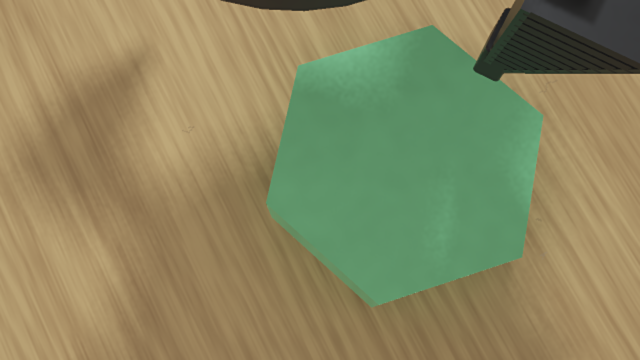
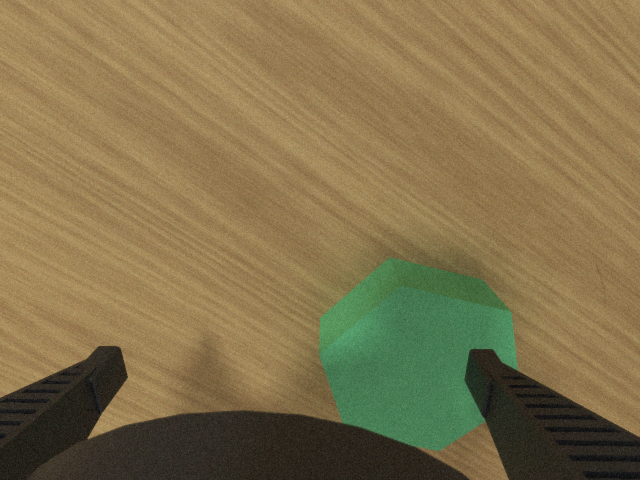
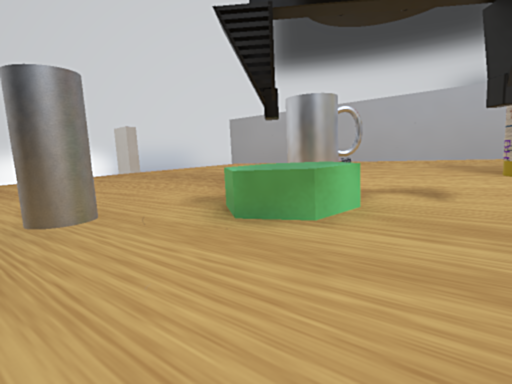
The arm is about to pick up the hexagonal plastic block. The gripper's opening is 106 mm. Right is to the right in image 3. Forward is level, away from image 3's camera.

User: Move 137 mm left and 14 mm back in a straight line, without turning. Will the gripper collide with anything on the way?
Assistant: Yes.
